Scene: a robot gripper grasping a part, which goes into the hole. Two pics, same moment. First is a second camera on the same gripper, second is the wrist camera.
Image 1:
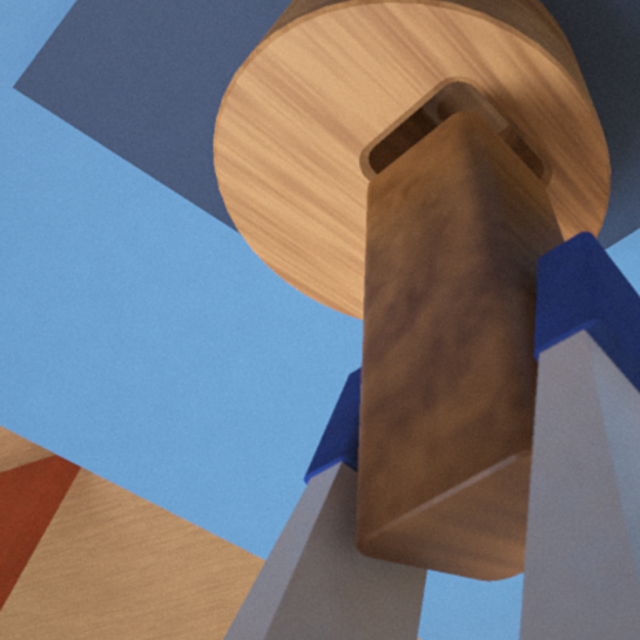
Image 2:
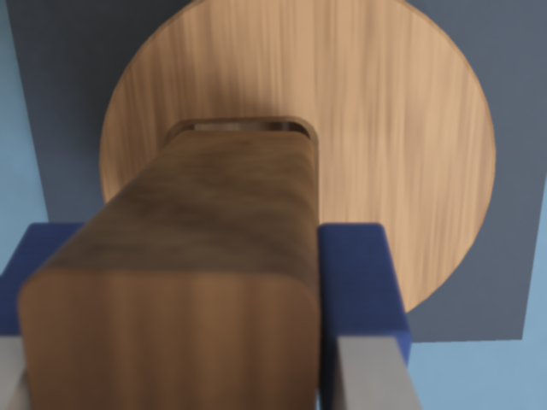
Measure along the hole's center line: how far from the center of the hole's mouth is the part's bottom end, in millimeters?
7 mm

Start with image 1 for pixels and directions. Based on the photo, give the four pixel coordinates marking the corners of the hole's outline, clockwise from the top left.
(358, 163), (461, 75), (552, 176), (455, 245)

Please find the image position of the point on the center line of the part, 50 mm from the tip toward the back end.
(496, 409)

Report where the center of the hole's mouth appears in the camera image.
(458, 169)

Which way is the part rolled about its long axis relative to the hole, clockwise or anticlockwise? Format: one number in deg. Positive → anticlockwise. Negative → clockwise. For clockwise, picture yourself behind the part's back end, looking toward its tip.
-2

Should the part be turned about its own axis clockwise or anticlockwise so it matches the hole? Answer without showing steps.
Anticlockwise

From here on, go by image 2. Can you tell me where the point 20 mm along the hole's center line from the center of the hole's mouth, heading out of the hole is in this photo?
(238, 233)

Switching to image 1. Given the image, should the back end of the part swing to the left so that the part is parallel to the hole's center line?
Yes

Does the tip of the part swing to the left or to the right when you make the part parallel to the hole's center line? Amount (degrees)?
Right, 6°

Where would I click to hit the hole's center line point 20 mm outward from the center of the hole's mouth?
(456, 228)

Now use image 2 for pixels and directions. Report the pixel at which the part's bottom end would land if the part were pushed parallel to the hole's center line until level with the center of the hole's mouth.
(244, 186)

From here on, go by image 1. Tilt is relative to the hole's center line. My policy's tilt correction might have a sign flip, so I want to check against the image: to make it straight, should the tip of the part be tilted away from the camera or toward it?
The tip should be tilted away from the camera.

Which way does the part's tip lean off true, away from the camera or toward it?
Toward

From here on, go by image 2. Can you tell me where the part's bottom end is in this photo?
(243, 199)

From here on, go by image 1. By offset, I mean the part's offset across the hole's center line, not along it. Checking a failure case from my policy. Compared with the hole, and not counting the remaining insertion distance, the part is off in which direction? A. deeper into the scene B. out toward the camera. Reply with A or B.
A

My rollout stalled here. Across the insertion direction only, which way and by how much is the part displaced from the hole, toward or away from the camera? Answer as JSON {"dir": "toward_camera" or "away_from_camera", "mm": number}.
{"dir": "away_from_camera", "mm": 1}

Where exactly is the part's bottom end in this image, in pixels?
(460, 191)

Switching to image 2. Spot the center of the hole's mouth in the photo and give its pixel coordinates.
(243, 190)

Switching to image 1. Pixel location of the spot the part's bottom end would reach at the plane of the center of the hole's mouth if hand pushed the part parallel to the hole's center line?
(460, 173)

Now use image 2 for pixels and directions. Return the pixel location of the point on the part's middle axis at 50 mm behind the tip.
(199, 324)

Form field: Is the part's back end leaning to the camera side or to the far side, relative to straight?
The back end leans 5° to the camera side.
